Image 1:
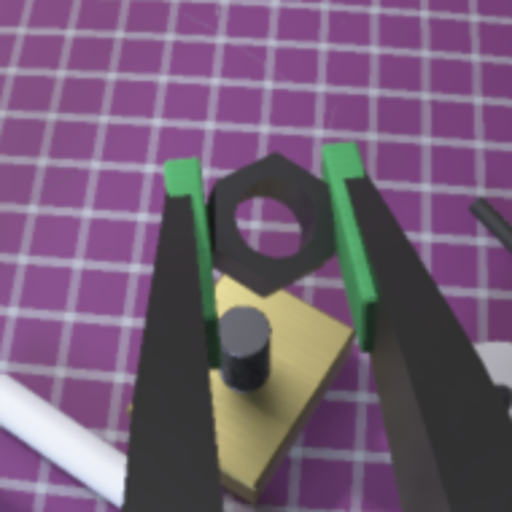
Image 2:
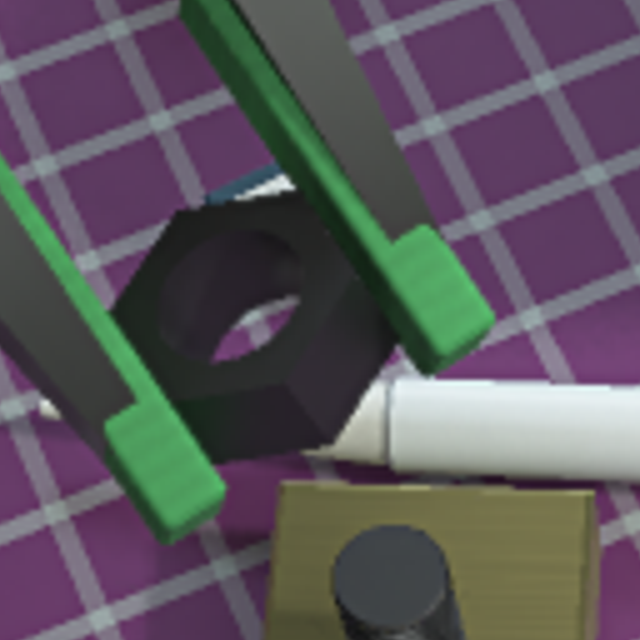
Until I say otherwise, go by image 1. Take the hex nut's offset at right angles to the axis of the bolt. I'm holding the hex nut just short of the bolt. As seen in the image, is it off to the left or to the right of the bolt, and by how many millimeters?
To the right, 3.9 mm
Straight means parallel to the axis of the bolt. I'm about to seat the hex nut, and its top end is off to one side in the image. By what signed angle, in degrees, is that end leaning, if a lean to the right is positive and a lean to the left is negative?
11°
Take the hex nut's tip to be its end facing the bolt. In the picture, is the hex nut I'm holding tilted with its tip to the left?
Yes
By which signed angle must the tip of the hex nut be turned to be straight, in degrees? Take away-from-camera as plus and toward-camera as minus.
-12°
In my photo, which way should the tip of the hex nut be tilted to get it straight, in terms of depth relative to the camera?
Toward the camera
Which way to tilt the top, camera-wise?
Away from the camera.
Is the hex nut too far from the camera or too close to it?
Too close to the camera, by 0.9 mm.
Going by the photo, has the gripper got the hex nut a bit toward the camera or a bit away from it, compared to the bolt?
A bit toward the camera, 0.9 mm.
